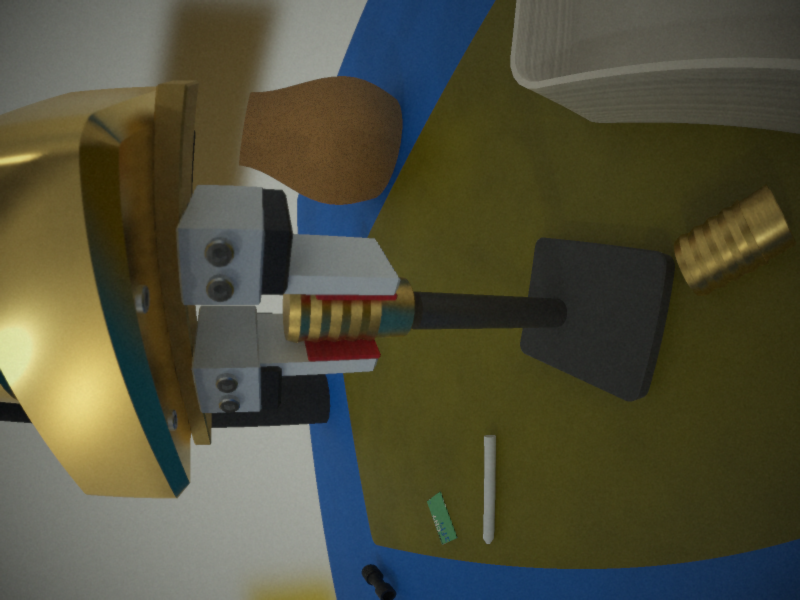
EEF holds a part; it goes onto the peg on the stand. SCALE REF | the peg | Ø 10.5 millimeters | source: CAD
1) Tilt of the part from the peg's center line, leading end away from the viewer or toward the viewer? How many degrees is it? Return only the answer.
1 degree toward

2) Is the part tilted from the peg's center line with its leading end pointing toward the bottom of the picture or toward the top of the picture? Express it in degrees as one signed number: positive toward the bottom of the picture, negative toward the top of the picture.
-1
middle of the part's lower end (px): (402,307)
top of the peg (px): (413,310)
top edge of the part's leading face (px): (402,277)
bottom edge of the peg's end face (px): (413,329)
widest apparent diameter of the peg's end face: 38 px
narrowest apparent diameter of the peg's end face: 17 px
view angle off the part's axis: 66 degrees
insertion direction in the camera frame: [0.91, 0.02, 0.42]
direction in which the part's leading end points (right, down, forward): [0.91, 0.00, 0.41]
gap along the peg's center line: 3.0 mm
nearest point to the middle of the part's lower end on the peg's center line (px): (404,310)
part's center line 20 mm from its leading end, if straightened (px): (331,305)
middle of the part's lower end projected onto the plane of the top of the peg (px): (412,307)
